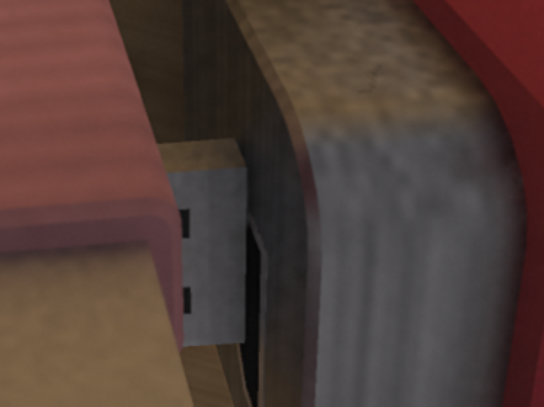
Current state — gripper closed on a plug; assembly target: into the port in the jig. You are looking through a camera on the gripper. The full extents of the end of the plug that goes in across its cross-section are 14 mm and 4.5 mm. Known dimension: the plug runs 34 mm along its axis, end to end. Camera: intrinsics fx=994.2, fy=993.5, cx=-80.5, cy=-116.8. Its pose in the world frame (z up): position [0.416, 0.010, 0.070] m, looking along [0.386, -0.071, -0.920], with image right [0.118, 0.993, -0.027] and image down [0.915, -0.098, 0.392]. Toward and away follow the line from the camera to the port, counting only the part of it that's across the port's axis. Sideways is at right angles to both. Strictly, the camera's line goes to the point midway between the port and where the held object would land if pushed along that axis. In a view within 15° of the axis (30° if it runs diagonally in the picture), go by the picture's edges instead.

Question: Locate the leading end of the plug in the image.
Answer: (239,232)

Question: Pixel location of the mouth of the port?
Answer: (249,312)

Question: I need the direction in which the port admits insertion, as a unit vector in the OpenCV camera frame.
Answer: [0.99, -0.10, -0.07]

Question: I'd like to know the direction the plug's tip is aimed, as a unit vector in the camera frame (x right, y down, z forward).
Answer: [0.99, -0.10, -0.07]

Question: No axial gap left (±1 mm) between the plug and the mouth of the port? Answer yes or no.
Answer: Yes

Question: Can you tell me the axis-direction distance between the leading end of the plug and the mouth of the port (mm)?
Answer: 0

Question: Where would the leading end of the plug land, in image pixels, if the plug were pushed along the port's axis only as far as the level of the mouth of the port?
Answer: (242,231)

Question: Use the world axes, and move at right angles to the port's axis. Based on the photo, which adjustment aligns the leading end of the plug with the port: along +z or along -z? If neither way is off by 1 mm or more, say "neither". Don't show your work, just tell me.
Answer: +z

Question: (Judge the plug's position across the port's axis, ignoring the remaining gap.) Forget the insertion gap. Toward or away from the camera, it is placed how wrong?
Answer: Too much toward the camera

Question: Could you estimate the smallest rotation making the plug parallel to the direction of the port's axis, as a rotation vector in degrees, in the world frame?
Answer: [0, 0, 0]

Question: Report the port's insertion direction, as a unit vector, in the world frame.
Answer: [0.00, 1.00, 0.00]

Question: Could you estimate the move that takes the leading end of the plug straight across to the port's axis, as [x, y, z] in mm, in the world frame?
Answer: [4.9, 0.0, 1.8]

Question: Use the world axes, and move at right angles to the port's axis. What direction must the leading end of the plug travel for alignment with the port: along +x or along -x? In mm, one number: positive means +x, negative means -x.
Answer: 5
